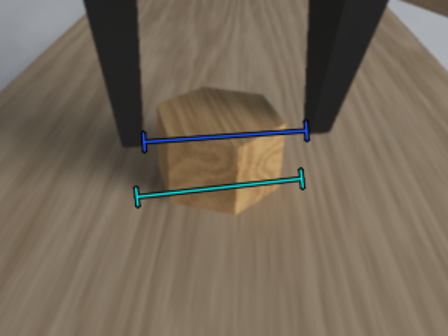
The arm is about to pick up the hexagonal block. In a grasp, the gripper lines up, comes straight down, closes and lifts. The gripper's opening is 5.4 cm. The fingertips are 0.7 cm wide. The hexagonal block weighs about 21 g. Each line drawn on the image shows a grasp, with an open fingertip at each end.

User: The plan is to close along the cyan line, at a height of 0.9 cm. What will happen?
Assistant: It slips out as the fingers close.
